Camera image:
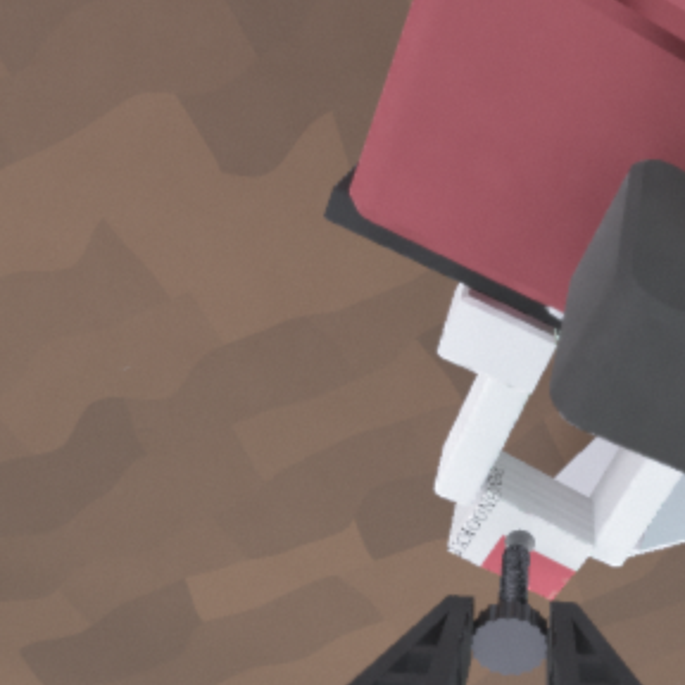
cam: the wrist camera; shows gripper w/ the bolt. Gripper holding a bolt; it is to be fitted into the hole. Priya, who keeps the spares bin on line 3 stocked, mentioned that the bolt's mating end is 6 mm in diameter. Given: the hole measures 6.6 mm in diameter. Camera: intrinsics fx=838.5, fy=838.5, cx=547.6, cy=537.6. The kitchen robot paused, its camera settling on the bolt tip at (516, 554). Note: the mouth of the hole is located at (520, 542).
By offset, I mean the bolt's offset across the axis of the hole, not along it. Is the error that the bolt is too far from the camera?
Yes
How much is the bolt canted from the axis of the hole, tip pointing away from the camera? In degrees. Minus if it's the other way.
0.0
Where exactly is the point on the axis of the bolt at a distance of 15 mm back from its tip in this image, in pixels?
(513, 599)
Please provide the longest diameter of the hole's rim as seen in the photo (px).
31
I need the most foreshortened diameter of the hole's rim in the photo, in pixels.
25
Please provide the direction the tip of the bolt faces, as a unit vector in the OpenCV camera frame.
[0.01, -0.58, 0.82]
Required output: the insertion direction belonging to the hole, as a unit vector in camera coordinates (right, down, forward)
[0.01, -0.58, 0.82]
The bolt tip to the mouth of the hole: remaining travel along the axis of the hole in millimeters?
2.4 mm
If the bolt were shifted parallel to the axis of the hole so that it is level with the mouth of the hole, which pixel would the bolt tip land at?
(516, 547)
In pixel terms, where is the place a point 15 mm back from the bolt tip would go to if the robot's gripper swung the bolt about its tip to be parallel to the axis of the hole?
(513, 599)
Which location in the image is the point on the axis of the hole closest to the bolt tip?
(519, 548)
